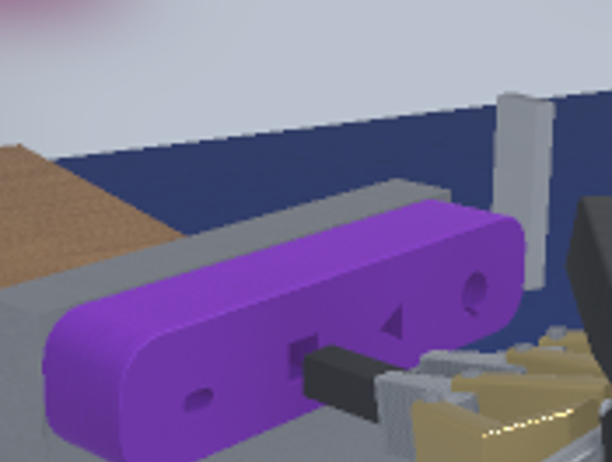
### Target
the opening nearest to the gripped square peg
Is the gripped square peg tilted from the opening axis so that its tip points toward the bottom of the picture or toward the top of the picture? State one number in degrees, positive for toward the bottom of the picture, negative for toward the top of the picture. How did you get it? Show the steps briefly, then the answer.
Tip at (317, 369)
10 mm back along its center line: (347, 380)
If it were straight, that would be at (346, 380)
The difference has a component of 0.1 px toward the bottom of the picture
At about 4.02 px/mm, that's 0.1 / 4.02 = 0.0 mm
Its tail end leans asin(0.0 / 10) = 0° that way
Answer: 0

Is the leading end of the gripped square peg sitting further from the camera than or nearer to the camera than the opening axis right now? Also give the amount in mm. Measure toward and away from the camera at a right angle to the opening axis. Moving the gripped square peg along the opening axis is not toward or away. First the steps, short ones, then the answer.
Tip at (317, 369), opening at (303, 359)
Gap along the axis ≈ 2.9 mm
Pushed straight in, it lands at (308, 366)
Its miss has a component of 7.2 px further from the camera
Scale that way ≈ 2.47 px/mm
Offset = 7.2 / 2.47 = 2.9 mm
Answer: Further, 2.9 mm
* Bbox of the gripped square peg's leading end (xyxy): [302, 343, 331, 396]
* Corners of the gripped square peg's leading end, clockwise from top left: (303, 355), (331, 343), (330, 383), (302, 396)
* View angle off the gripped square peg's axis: 54°
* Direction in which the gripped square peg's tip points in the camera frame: [-0.73, -0.22, 0.64]
